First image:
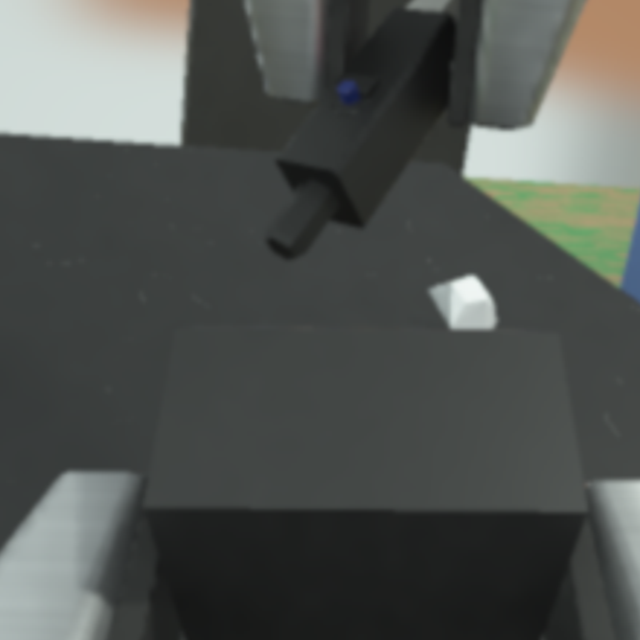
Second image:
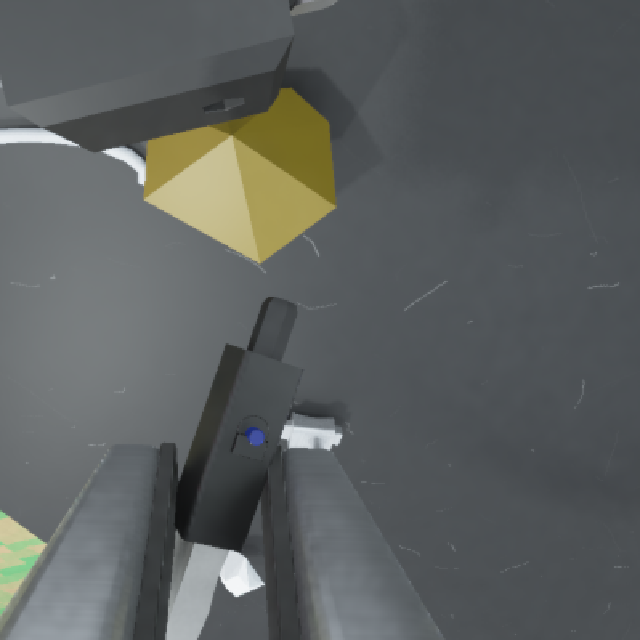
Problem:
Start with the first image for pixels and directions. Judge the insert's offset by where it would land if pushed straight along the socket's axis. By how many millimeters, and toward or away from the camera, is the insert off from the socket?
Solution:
6.9 mm away from the camera.

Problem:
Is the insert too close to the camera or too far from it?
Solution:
Too far

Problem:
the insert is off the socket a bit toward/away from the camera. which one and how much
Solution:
away, 6.9 mm

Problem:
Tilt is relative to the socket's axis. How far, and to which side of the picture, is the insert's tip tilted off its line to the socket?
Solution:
28° to the left

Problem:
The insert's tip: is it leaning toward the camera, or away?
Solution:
away

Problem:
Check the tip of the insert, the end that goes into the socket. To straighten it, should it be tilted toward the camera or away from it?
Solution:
Toward the camera

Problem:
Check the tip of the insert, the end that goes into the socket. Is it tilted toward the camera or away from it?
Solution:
Away from it

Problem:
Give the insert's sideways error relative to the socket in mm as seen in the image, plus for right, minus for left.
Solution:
-1.8 mm
